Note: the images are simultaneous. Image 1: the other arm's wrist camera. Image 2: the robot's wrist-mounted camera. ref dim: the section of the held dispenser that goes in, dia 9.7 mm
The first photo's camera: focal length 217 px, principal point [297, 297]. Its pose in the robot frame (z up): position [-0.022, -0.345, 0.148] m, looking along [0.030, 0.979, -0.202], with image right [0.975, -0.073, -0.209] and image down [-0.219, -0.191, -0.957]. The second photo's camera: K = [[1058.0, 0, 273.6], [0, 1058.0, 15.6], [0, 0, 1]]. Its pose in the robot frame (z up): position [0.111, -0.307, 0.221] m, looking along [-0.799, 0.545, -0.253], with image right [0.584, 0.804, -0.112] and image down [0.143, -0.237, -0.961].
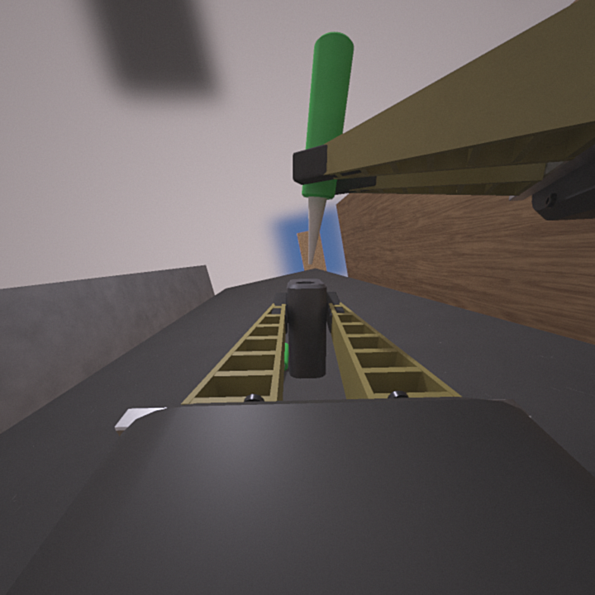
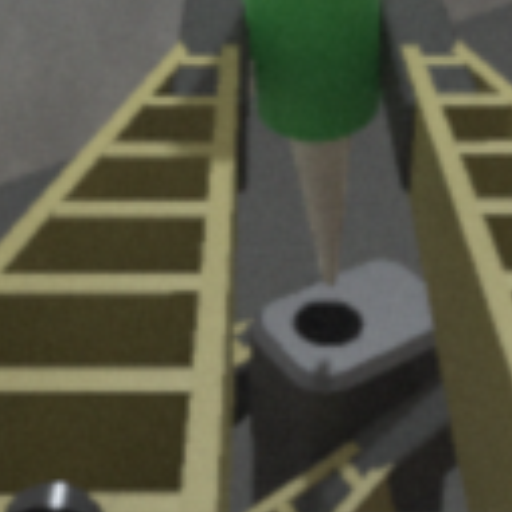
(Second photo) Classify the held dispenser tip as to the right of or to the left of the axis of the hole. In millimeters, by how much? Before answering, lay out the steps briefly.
Tip at [330, 281], hole at [327, 322]
Gap along the axis ≈ 10.7 mm
Pushed straight in, it lands at [328, 337]
Its miss has a component of 1.1 px right
Scale that way ≈ 6.32 px/mm
Offset = 1.1 / 6.32 = 0.2 mm
Answer: right, 0.2 mm
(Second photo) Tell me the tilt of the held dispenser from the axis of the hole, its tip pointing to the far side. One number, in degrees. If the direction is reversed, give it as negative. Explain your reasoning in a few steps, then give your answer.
If it were straight, the held dispenser would be seen about 52° from end-on
It's seen about 42° from end-on
Its rear end leans 52 - 42 = 10° to the near side, so its tip points to the far side
Answer: 10
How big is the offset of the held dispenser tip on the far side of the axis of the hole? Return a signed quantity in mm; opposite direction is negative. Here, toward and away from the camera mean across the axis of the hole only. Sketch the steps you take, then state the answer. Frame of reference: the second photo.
The second photo: tip at [330, 281], hole at [327, 322]
The first photo: tip at [310, 264], hole at [305, 282]
Let g be the gap along the axis, d the offset away from the second photo's camera, and s the offset to the right in the second photo
s ≈ 0.2 mm
In the second photo it looks 6.0 mm out along the axis: 0.77 g + 0.64 d = 6.0
In the first photo it looks 3.0 mm across the axis (right is positive): -0.83 d + 0.56 s = 3.0
Solving: g = 10.7 mm, d = -3.5 mm
Answer: -3.5
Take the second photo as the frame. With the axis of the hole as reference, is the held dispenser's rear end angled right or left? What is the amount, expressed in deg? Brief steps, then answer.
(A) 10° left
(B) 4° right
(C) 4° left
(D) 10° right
Tip at [330, 281]
30 mm back along its center line: [320, 130]
If it were straight, that would be at [335, 109]
The difference has a component of 14.5 px left
At about 7.19 px/mm, that's 14.5 / 7.19 = 2.0 mm
Its rear end leans asin(2.0 / 30) = 4° that way, so its tip points right
Answer: C
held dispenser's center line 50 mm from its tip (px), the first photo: [321, 162]
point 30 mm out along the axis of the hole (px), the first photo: [304, 229]
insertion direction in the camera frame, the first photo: [0.02, 0.98, 0.19]
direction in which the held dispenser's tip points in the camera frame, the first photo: [-0.09, 0.93, 0.34]
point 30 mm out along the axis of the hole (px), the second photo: [332, 161]
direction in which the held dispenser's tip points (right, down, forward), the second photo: [0.08, 0.83, 0.55]
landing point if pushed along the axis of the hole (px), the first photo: [310, 282]
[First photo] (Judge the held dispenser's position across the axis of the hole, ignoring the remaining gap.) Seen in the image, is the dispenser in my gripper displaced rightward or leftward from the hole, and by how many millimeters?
Rightward, 3.0 mm
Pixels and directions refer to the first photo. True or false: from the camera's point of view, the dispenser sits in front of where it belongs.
True
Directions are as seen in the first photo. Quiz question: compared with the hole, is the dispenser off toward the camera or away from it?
Toward it
